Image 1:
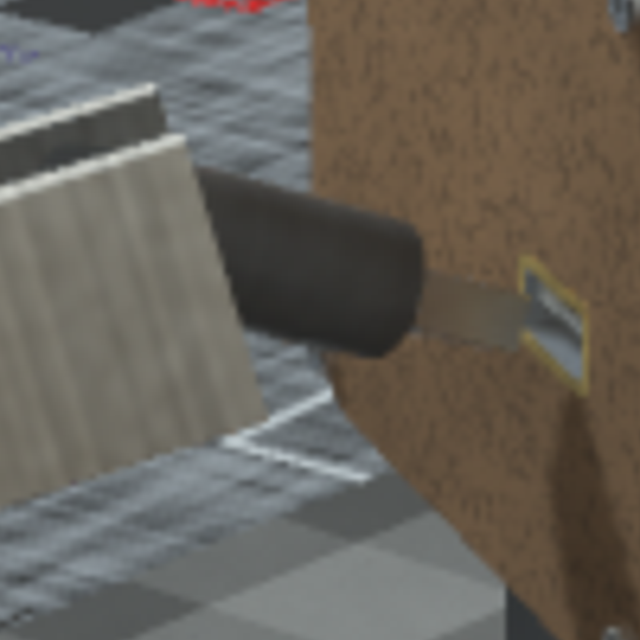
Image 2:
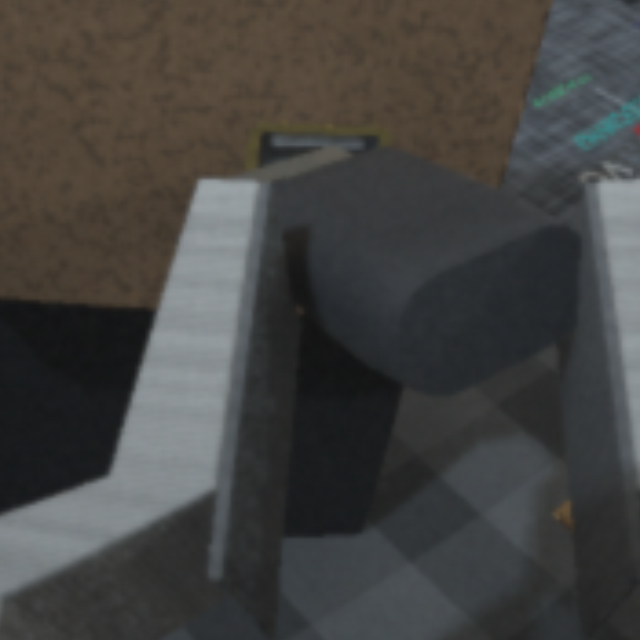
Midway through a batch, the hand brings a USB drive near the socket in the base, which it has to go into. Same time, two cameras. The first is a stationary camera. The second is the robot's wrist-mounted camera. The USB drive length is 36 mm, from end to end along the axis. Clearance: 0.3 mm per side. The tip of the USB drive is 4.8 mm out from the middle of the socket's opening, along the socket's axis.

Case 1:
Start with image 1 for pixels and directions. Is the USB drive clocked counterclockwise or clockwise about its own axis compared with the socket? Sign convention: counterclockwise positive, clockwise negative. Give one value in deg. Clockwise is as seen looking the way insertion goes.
12

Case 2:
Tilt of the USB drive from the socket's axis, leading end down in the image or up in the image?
down

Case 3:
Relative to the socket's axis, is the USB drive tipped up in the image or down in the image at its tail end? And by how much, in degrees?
16 degrees up

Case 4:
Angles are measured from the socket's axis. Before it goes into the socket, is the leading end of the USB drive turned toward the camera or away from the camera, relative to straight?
away

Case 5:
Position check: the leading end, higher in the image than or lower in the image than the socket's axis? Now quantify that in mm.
1 mm higher

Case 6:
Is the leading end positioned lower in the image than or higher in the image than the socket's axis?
higher

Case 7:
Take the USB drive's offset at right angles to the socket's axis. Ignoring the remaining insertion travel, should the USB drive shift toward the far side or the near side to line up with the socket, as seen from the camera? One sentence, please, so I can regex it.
It should shift toward the near side.

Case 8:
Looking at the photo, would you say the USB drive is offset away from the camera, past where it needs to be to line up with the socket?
Yes

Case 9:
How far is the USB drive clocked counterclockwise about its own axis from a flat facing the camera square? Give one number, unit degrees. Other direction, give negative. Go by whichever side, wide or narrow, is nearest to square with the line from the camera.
2
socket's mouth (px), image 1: (553, 324)
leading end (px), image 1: (473, 315)
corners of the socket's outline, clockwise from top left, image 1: (524, 264), (583, 319), (583, 384), (523, 328)
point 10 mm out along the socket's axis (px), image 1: (424, 339)
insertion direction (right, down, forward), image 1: [0.95, -0.11, 0.30]
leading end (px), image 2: (284, 181)
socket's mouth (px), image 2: (318, 153)
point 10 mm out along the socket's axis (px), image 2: (331, 216)
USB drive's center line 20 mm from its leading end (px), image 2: (382, 242)
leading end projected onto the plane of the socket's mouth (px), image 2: (280, 152)
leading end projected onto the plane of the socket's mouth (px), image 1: (534, 308)
